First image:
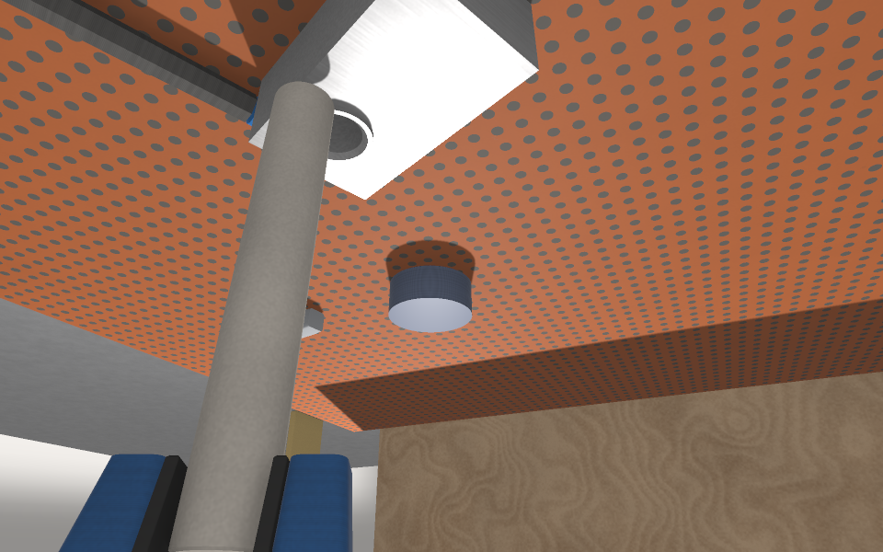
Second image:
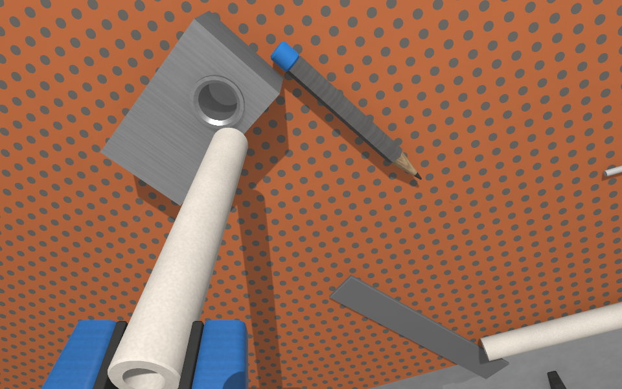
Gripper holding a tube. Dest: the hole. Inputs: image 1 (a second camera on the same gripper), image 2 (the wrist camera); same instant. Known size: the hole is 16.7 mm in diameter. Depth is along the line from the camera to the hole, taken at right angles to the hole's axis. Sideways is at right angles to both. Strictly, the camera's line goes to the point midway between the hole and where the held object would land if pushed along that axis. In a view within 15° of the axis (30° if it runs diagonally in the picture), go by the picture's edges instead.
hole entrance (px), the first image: x=334, y=138
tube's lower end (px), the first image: x=304, y=106
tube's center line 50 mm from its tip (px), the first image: x=275, y=259
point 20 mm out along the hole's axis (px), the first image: x=327, y=192
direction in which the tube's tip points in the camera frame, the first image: [0.00, -0.84, 0.54]
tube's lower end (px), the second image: x=230, y=143
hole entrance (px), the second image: x=216, y=103
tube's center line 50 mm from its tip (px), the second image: x=204, y=213
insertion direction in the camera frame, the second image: [0.00, -0.52, 0.86]
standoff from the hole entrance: 4 mm
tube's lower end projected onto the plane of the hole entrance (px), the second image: x=231, y=140
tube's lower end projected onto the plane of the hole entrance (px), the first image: x=306, y=94
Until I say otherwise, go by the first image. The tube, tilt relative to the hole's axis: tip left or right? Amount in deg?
right, 1 deg
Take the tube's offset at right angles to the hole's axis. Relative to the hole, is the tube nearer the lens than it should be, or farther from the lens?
Nearer
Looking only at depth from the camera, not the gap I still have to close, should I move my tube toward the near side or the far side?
Toward the far side.
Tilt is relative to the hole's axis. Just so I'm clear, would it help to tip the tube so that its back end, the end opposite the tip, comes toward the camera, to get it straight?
No
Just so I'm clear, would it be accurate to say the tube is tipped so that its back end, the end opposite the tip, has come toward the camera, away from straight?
Yes
